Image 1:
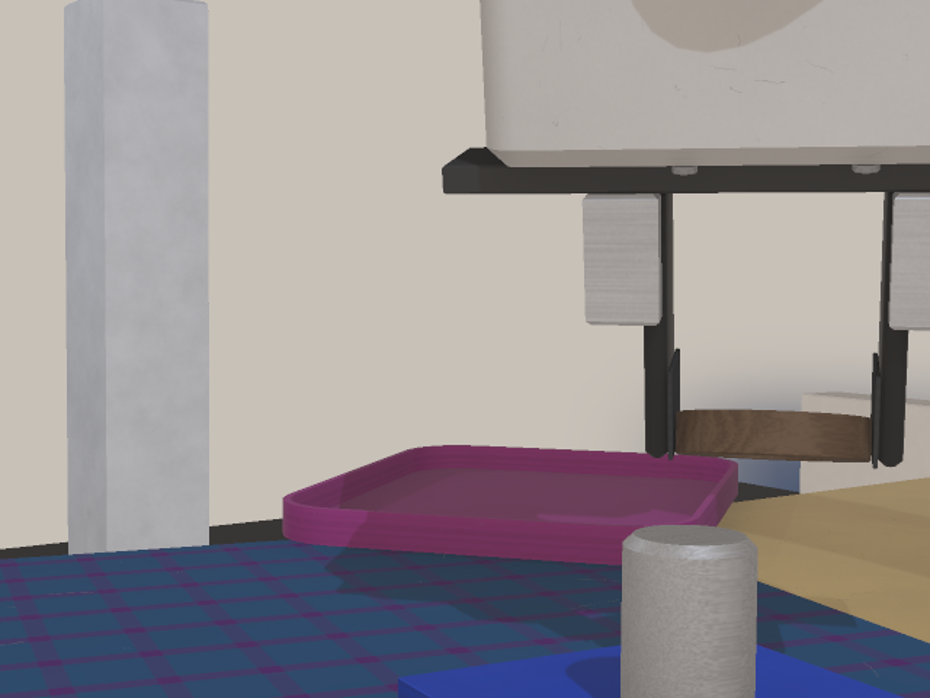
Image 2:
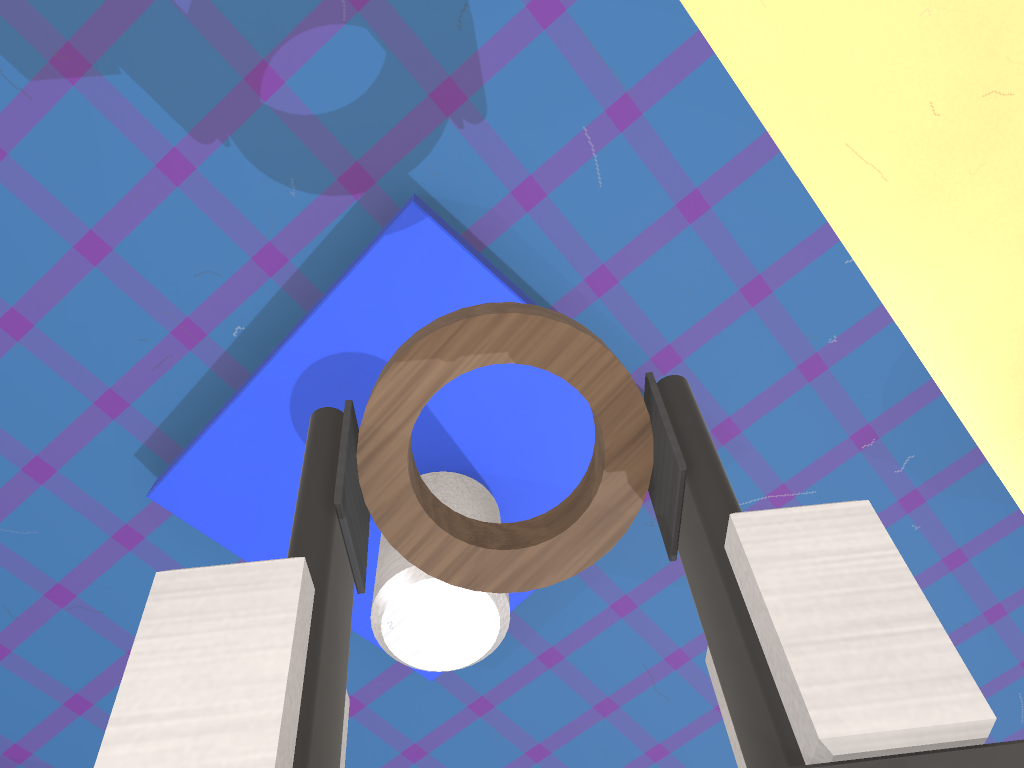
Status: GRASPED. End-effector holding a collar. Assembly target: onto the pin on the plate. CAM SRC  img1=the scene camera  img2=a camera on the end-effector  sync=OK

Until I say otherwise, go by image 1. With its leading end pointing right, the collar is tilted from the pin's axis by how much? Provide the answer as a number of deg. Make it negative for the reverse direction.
-1

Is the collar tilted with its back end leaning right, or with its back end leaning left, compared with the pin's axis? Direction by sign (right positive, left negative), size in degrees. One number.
1

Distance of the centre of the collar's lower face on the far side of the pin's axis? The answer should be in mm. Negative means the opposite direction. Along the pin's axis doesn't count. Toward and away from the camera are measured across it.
41

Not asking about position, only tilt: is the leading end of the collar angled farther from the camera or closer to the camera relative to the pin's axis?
closer

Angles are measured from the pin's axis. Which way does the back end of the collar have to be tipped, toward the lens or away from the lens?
Toward the lens
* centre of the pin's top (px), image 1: (689, 534)
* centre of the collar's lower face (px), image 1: (771, 457)
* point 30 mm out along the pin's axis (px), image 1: (692, 374)
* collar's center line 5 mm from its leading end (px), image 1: (772, 434)
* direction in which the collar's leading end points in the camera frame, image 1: [-0.05, 0.99, -0.09]
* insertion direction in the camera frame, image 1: [-0.01, 1.00, 0.06]
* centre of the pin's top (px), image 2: (440, 625)
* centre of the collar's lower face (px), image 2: (503, 438)
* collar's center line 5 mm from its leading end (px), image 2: (505, 450)
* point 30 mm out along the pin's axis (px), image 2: (439, 764)
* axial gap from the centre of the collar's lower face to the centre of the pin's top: 10 mm
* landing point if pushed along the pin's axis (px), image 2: (500, 410)
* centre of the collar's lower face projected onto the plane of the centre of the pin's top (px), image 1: (771, 503)

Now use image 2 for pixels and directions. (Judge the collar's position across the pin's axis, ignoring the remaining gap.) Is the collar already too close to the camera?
Yes

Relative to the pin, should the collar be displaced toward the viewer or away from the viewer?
Away from the viewer
